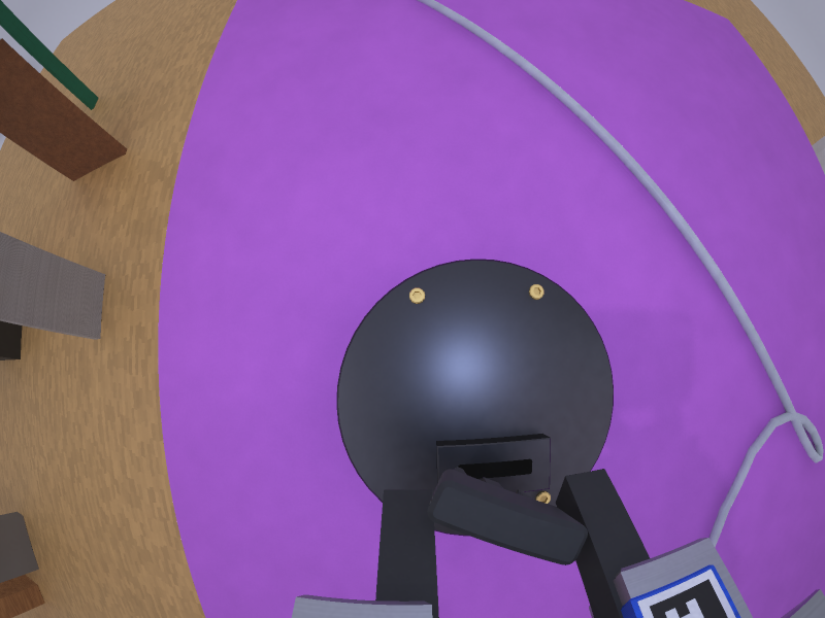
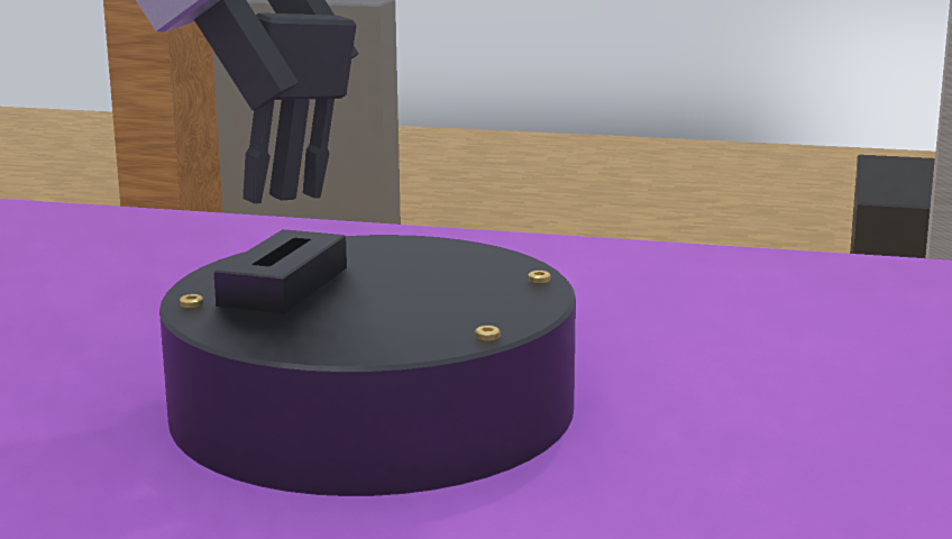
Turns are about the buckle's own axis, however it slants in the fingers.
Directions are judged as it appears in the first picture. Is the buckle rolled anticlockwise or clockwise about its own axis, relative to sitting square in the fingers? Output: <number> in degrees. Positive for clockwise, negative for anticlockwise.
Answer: 25
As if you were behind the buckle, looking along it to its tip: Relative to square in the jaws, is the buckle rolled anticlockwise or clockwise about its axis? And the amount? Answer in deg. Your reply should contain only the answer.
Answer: Clockwise, 25 degrees
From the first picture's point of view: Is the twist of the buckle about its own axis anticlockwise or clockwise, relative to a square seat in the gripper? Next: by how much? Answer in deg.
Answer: Clockwise, 25 degrees
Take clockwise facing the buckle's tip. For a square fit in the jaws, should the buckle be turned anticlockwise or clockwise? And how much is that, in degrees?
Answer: Clockwise, 25 degrees
